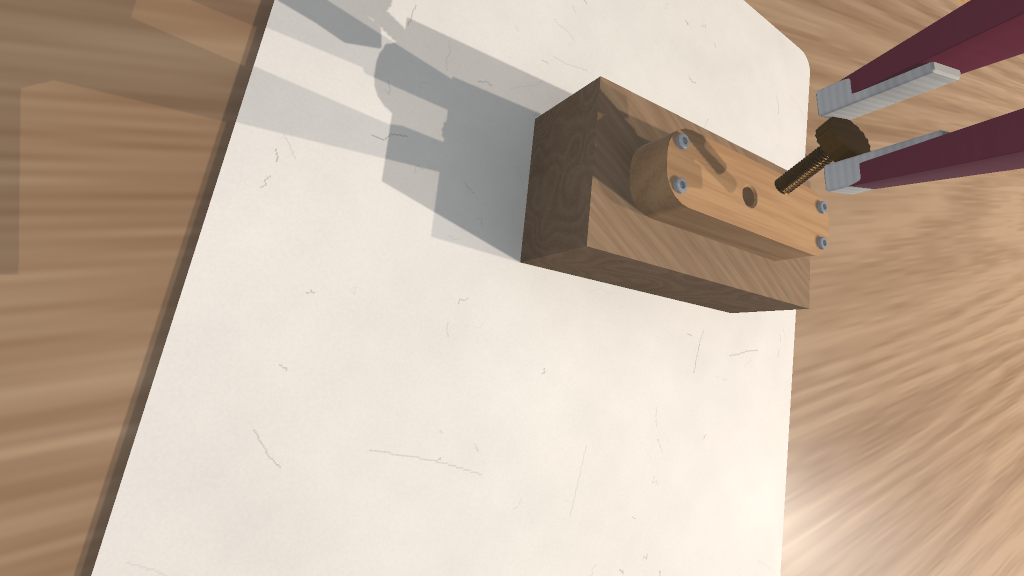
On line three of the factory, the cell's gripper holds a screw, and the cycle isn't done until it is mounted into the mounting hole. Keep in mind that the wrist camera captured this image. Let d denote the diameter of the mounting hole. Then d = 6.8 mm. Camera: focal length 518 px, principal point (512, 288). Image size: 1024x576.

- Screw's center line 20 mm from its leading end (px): (838, 144)
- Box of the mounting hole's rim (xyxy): [743, 186, 756, 206]
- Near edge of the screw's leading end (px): (776, 188)
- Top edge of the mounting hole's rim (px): (747, 186)
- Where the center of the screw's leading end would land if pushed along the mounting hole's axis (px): (750, 195)
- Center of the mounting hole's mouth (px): (750, 196)
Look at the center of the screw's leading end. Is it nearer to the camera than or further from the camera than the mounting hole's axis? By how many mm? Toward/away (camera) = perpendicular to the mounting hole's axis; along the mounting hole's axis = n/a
Further, 0.3 mm
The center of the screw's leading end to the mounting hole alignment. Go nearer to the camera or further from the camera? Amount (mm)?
Nearer, 0.3 mm
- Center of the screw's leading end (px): (781, 187)
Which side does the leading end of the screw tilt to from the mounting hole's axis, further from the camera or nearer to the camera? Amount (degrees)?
Further, 1 degree
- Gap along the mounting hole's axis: 10.6 mm
